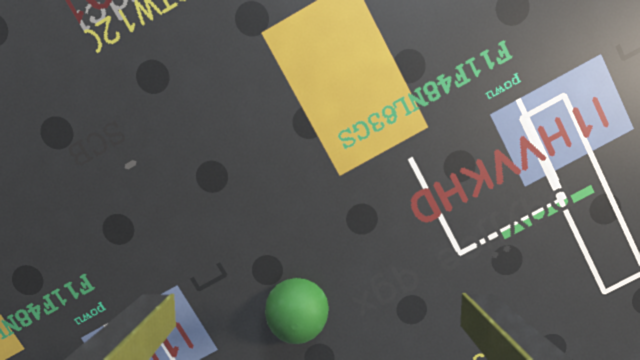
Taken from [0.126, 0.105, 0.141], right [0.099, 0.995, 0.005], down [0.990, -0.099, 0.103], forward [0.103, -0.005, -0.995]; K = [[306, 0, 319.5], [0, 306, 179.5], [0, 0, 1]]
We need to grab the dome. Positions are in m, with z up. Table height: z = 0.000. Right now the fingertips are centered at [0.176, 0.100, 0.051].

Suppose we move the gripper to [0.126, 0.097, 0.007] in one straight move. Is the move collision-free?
Yes
